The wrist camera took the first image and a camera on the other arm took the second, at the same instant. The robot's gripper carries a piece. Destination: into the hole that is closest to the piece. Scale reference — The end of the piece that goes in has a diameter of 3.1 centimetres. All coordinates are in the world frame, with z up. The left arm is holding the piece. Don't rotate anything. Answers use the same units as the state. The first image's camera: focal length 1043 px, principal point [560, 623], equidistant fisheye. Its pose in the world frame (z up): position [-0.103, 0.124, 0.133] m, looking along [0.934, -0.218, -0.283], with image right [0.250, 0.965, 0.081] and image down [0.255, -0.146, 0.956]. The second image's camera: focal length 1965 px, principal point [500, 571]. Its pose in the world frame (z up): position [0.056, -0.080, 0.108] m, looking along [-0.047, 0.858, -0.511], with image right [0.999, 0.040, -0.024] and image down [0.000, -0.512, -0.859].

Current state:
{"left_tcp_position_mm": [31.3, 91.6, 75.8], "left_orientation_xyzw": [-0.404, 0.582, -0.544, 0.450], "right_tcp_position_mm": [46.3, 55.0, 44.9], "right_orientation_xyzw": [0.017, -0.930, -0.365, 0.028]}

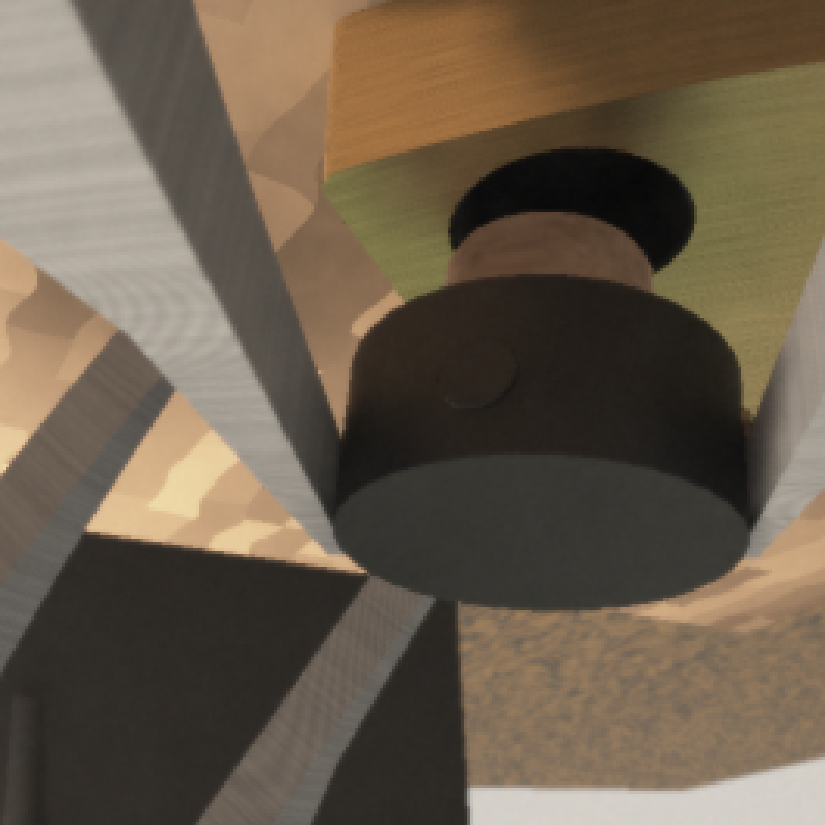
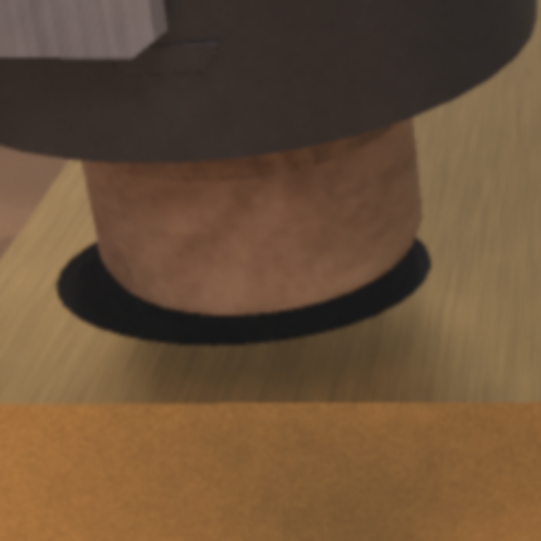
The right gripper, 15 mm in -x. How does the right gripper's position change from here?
[-15.0, 0.0, 0.0]
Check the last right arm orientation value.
[0.017, -0.930, -0.365, 0.028]
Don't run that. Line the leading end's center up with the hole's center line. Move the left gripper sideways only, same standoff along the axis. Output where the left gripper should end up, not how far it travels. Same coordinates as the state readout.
[28.3, 96.4, 75.8]
